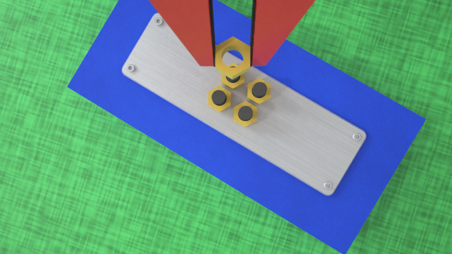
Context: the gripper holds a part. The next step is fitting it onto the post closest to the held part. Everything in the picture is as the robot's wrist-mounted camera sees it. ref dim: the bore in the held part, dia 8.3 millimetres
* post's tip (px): [232, 73]
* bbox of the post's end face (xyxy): [225, 66, 239, 80]
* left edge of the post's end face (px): [225, 73]
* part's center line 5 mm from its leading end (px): [232, 57]
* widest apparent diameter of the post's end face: 14 px
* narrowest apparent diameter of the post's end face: 14 px
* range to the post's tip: 17.5 cm
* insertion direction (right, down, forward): [0.05, 0.03, 1.00]
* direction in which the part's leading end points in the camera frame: [0.02, 0.03, 1.00]
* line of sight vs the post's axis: 11 degrees
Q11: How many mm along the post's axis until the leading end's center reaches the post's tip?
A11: Can't tell exactly from nearly end-on: probably 40 to 58 mm. A look from the side would help.
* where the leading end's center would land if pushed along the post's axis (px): [235, 82]
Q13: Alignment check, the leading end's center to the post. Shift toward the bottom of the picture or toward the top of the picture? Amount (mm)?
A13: 4.9 mm up
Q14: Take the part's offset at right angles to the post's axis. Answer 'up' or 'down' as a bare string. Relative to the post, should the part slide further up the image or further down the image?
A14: up
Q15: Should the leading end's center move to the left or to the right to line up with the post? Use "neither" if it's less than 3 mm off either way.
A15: neither
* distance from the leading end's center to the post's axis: 5.1 mm
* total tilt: 2 degrees
